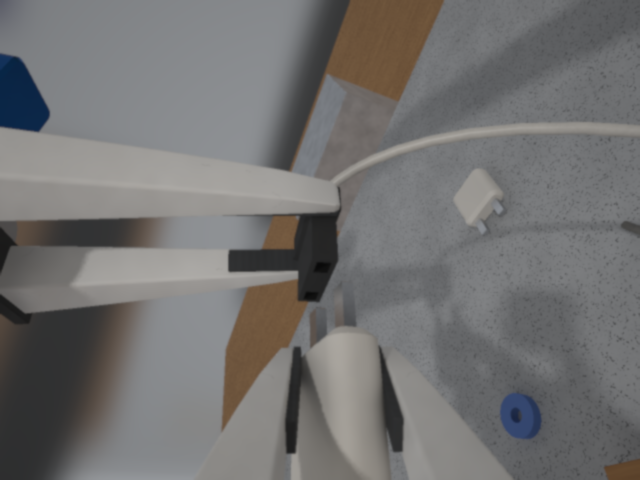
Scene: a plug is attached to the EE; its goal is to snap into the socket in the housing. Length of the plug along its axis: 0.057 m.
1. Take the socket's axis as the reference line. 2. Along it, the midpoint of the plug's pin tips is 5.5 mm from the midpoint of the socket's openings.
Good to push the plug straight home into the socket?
No. Turn the plug 11° counterclockwise, as seen from its tail end. Move the plug 4.5 mm left and 1.0 mm towards the camera. Then push it straight in.
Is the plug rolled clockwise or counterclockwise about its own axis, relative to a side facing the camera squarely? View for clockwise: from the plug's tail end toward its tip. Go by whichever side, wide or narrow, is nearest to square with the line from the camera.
clockwise
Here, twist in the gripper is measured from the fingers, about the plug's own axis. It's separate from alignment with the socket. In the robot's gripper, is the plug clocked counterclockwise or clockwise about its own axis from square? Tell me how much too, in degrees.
clockwise, 22°
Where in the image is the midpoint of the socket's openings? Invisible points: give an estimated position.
(316, 282)
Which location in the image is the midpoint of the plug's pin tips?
(329, 298)
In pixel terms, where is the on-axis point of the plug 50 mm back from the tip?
(336, 467)
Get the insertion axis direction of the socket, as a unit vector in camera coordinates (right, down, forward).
[-0.02, -0.85, 0.53]
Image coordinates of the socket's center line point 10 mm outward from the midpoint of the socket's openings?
(316, 310)
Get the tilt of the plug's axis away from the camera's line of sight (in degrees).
66°
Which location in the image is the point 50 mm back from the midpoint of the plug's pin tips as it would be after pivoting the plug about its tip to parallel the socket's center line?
(336, 467)
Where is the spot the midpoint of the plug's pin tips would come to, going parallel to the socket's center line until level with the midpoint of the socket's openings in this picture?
(329, 283)
